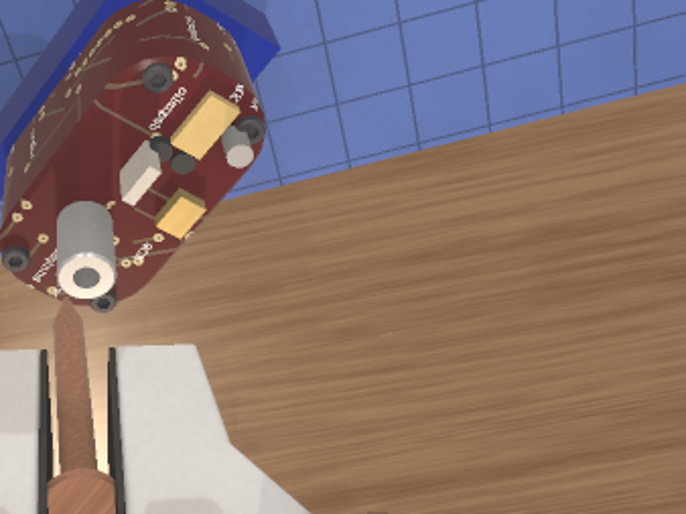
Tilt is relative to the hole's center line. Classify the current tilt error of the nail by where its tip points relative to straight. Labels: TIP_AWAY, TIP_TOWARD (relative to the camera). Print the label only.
TIP_AWAY
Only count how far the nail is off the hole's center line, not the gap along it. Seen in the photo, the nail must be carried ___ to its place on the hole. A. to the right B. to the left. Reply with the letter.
A
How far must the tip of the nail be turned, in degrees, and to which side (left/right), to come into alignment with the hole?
2 degrees, right
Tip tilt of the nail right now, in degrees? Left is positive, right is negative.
+2°
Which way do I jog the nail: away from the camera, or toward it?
away
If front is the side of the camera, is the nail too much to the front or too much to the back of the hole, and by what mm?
Too much to the front, 10 mm.
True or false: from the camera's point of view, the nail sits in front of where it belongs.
True
